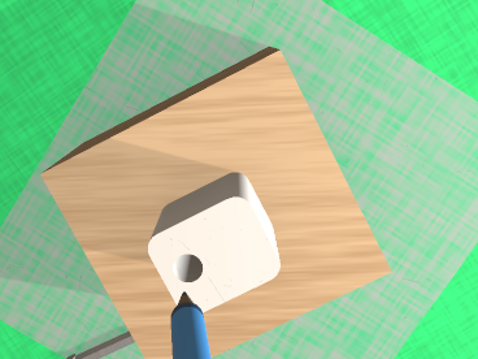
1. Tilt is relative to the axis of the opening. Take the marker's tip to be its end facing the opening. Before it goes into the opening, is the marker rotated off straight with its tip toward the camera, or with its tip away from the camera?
It's rotated with its tip away from the camera.
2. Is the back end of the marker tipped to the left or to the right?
right
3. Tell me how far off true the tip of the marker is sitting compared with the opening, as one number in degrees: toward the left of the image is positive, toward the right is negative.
7°
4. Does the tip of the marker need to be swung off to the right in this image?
Yes.
